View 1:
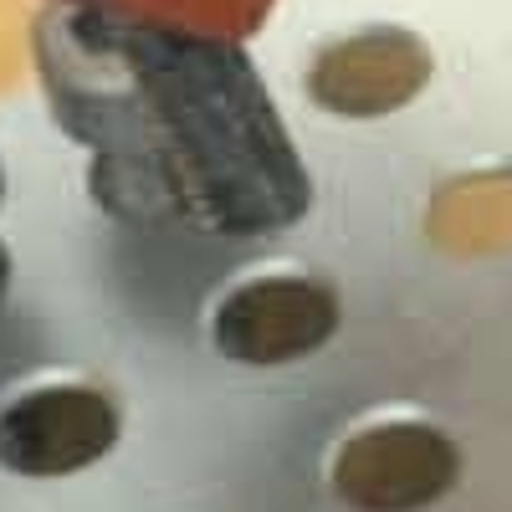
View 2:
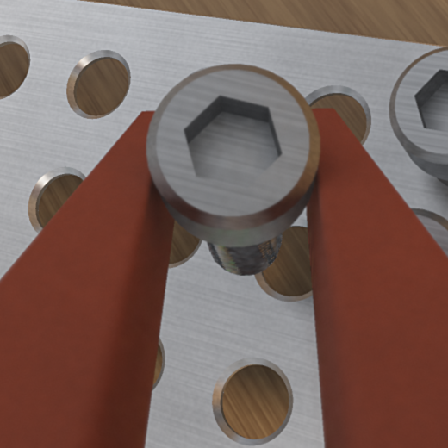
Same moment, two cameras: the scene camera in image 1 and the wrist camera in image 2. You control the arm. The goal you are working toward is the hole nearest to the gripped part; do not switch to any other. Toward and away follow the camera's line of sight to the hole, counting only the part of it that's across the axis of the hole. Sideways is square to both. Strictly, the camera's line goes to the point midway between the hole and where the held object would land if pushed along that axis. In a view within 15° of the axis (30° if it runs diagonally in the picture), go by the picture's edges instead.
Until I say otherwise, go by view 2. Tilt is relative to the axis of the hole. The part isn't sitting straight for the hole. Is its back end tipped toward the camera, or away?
Toward
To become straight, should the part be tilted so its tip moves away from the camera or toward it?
It should be tilted so its tip moves toward the camera.
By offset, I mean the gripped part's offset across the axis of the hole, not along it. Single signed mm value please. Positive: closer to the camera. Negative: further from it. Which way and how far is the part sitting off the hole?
-2.1
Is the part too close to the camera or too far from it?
Too far
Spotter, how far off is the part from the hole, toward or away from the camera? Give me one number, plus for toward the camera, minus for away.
-2.1 mm
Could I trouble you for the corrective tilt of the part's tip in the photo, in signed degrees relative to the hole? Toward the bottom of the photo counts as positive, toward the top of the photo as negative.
-9°
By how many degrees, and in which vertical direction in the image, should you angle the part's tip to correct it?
9° up
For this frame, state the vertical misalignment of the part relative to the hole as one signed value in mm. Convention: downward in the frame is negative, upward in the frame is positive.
-1.4 mm
